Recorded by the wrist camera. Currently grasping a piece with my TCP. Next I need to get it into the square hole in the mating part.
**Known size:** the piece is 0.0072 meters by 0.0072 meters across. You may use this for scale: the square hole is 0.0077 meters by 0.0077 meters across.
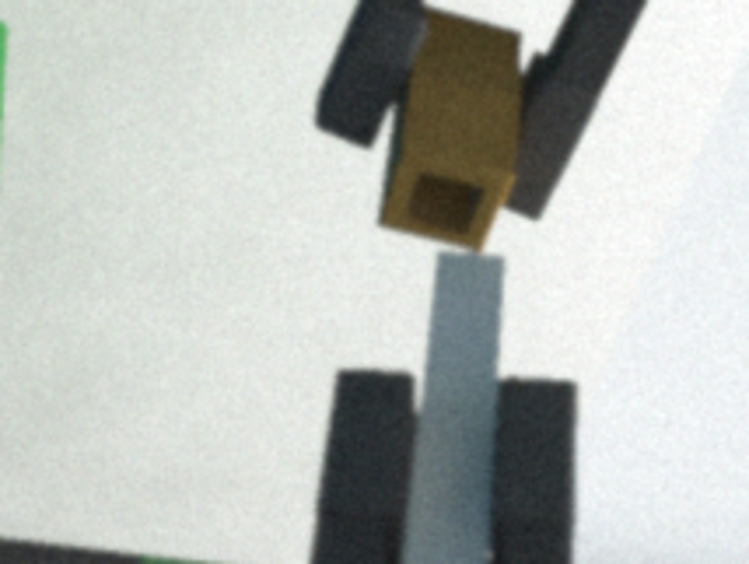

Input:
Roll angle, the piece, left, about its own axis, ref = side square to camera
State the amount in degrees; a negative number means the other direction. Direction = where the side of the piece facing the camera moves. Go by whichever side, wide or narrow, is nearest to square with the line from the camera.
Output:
1
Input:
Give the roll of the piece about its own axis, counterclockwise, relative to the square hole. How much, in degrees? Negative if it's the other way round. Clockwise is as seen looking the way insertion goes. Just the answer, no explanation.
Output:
13
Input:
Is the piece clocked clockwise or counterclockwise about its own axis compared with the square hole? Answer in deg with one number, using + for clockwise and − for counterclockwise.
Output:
-13
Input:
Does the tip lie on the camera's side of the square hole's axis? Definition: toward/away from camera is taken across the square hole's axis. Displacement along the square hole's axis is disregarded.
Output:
Yes
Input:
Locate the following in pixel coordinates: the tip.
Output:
(469, 275)
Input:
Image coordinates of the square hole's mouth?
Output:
(443, 203)
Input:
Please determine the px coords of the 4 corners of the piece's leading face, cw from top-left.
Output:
(436, 248), (506, 253), (501, 302), (434, 296)
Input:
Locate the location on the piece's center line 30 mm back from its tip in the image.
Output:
(450, 505)
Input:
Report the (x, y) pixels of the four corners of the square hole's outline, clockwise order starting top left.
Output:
(418, 170), (486, 187), (467, 236), (401, 219)
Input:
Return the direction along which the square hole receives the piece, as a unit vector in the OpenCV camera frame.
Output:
[0.05, -0.76, 0.65]
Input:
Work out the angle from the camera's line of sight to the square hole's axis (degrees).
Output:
43°
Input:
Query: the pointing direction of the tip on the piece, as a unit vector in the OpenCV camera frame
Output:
[0.05, -0.76, 0.65]
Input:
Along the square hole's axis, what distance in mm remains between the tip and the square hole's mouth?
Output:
12.0 mm
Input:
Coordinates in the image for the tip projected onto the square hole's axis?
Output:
(435, 280)
